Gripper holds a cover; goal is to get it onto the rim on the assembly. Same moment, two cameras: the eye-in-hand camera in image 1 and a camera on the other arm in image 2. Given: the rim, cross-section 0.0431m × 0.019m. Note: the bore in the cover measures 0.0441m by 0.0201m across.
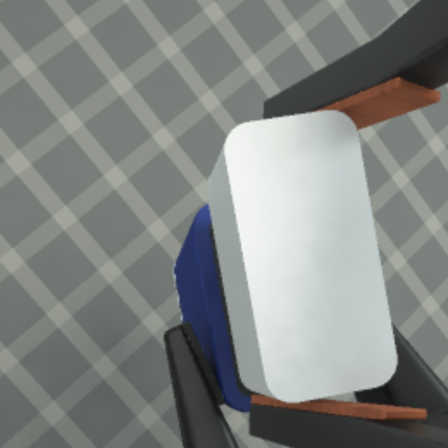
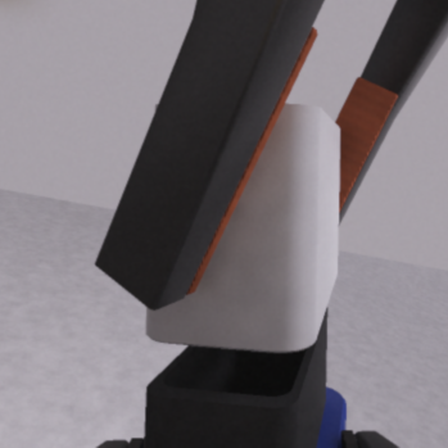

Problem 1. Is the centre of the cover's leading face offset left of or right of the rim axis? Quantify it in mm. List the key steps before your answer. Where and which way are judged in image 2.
Leading end at (262, 296), rim at (258, 337)
Gap along the axis ≈ 5.4 mm
Pushed straight on, it lands at (261, 329)
Its miss has a component of 3.5 px right
Scale that way ≈ 6.09 px/mm
Offset = 3.5 / 6.09 = 0.6 mm
Answer: right, 0.6 mm
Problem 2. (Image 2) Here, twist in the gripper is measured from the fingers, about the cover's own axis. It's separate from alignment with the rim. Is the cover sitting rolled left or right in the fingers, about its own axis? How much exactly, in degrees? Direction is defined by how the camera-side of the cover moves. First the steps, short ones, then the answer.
Across its leading end, its midline runs from (198, 292) to (329, 300)
Square in the fingers, that would run from (205, 288) to (326, 305)
So it's rolled about 13° right
Answer: right, 13°
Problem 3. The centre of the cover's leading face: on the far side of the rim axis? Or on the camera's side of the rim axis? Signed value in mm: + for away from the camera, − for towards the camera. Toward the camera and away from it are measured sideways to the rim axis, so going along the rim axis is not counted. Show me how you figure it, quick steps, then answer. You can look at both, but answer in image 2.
Image 2: leading end at (262, 296), rim at (258, 337)
Image 1: leading end at (276, 275), rim at (276, 296)
Let g be the gap along the axis, d the offset away from image 2's camera, and s the offset to the right in image 2
s ≈ 0.6 mm
In image 2 it looks 6.4 mm out along the axis: 0.94 g + 0.33 d = 6.4
In image 1 it looks -3.9 mm across the axis (down is positive): -1.0 d + 0.01 s = -3.9
Solving: g = 5.4 mm, d = 3.9 mm
Answer: 3.9
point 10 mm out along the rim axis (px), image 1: (285, 291)
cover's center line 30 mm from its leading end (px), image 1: (311, 256)
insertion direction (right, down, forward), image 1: [-0.09, 0.00, 1.00]
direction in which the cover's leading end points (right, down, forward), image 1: [-0.09, -0.01, 1.00]
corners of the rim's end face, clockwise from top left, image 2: (137, 394), (238, 297), (329, 303), (294, 410)
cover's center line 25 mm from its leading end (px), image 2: (266, 148)
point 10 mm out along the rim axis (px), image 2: (259, 273)
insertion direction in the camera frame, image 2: [-0.02, 1.00, -0.07]
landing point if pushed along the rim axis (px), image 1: (271, 278)
